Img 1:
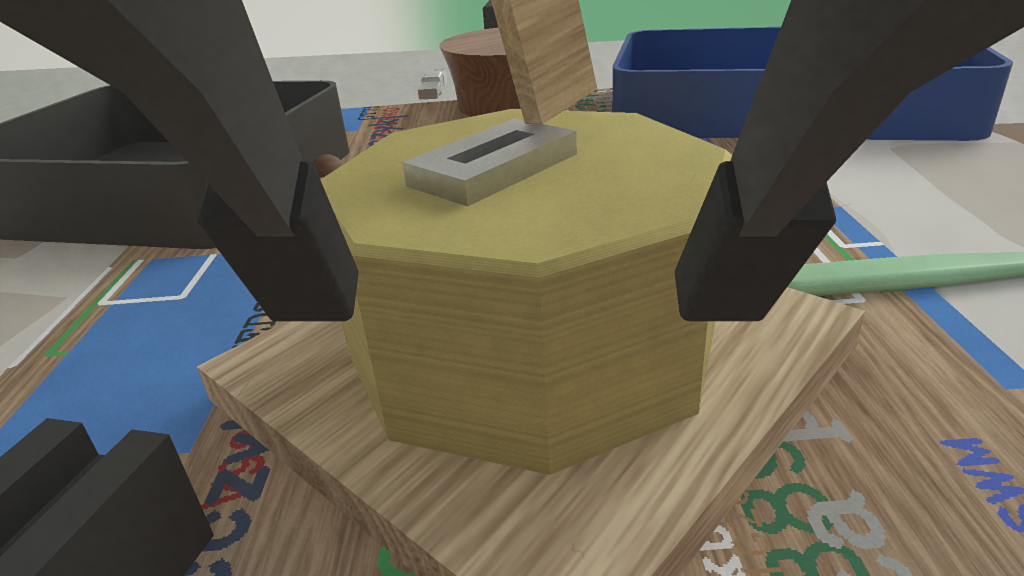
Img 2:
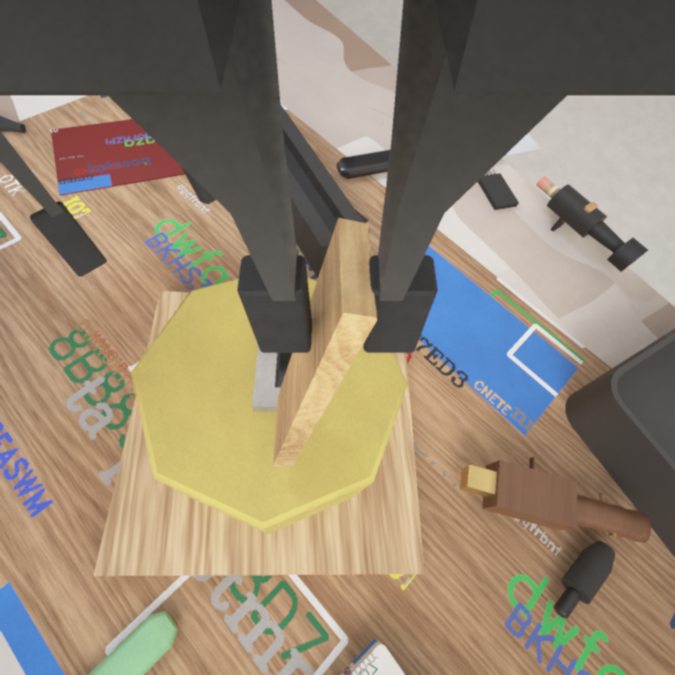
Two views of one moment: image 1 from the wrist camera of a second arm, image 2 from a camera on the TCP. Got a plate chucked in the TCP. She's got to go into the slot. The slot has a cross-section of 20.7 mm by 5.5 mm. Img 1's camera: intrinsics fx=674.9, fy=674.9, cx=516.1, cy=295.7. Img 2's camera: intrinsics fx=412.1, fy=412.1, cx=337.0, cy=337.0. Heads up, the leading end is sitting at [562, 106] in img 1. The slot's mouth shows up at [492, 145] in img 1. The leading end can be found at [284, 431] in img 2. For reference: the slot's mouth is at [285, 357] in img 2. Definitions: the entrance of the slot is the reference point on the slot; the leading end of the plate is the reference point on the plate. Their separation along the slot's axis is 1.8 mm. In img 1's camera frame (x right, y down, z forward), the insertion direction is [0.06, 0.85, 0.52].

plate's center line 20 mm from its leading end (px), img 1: [540, 15]
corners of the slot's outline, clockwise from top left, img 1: [446, 158], [516, 129], [535, 134], [465, 163]
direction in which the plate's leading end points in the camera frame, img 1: [0.27, 0.83, 0.50]
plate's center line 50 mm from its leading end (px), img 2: [326, 333]
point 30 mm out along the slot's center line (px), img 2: [285, 308]
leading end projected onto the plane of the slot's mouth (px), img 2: [284, 432]
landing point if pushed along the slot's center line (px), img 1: [562, 114]

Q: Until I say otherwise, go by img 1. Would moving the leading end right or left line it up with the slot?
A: left

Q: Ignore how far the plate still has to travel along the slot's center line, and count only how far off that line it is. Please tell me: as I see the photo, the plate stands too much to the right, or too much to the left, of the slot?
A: Too much to the right

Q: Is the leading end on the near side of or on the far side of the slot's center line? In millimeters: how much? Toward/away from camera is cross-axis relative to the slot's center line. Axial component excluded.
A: far side, 18.6 mm

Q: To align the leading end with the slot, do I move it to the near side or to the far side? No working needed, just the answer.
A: near side

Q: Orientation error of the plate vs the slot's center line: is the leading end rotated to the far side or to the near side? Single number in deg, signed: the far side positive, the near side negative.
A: 0

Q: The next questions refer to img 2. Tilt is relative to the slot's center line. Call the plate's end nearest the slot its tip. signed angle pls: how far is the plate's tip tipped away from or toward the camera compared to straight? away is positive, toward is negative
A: -7°

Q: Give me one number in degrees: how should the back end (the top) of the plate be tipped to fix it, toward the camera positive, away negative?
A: +7°
